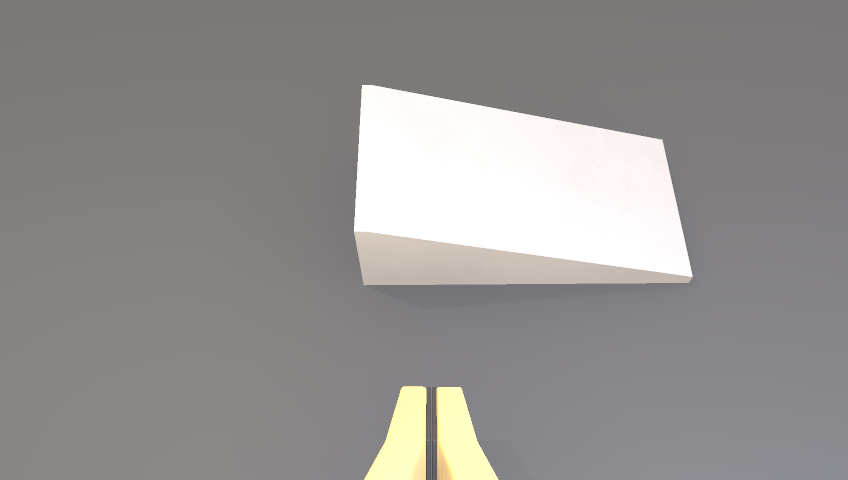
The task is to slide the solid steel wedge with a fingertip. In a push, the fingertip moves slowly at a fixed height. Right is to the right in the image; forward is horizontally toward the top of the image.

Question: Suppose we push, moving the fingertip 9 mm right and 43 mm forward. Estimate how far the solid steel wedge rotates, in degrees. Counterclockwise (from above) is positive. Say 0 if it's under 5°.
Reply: 0

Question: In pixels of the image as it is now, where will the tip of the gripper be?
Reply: (472, 236)

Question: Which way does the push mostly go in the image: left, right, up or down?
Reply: up

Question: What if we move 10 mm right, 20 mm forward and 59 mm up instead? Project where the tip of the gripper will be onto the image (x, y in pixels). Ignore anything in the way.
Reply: (504, 159)
